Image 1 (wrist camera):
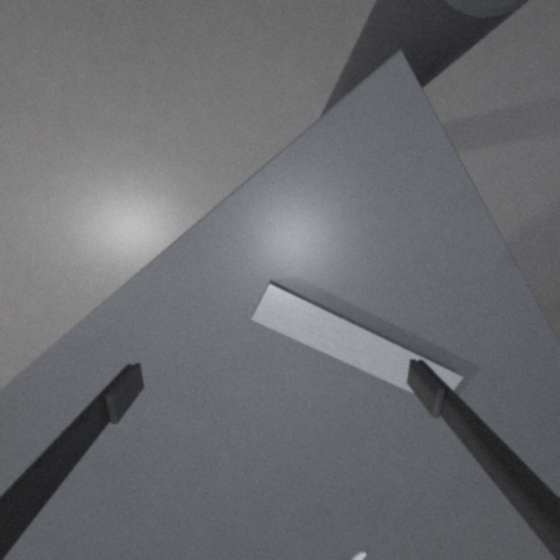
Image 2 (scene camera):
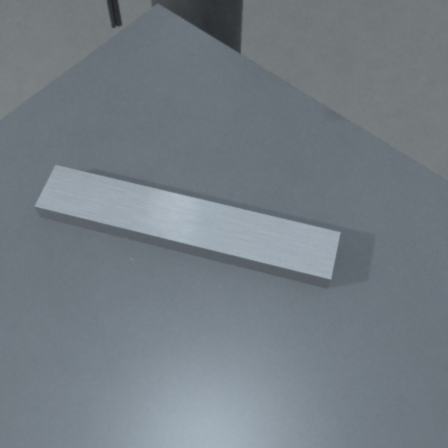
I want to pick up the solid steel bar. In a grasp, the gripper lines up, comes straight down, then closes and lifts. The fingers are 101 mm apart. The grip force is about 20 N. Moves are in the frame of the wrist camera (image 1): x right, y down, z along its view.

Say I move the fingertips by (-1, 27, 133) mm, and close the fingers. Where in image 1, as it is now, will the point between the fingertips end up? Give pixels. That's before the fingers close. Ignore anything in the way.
(277, 349)

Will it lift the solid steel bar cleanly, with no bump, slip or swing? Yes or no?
No

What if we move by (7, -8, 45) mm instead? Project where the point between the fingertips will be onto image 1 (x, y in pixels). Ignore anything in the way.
(289, 330)

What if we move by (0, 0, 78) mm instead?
(278, 332)

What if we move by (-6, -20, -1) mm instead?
(260, 321)

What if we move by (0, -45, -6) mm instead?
(276, 252)

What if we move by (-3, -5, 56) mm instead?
(272, 331)

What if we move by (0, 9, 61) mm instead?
(277, 352)

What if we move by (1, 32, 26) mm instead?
(279, 420)

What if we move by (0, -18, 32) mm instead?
(277, 314)
